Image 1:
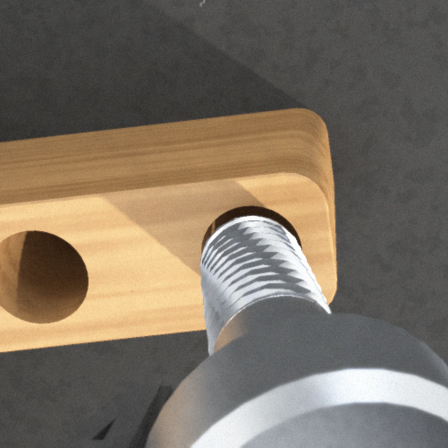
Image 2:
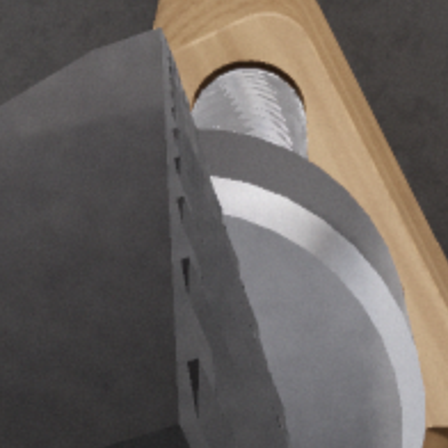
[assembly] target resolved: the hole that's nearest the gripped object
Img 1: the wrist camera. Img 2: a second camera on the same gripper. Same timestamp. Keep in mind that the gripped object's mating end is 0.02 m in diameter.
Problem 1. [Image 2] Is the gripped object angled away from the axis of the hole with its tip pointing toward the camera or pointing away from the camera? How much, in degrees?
12 deg away
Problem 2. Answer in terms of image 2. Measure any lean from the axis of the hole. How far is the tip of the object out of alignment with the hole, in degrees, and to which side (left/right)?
5 degrees, right
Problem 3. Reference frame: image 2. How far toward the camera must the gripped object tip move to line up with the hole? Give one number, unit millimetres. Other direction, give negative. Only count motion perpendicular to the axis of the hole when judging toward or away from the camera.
-0.1
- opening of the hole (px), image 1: [251, 253]
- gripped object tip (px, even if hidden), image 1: [250, 261]
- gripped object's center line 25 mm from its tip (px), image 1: [267, 320]
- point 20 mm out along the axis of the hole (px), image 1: [239, 300]
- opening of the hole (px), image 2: [248, 113]
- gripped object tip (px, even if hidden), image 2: [249, 122]
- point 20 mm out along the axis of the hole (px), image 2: [252, 178]
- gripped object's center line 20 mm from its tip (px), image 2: [240, 165]
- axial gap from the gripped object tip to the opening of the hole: 3.4 mm
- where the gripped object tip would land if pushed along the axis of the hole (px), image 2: [249, 112]
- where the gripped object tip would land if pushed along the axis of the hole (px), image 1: [251, 254]
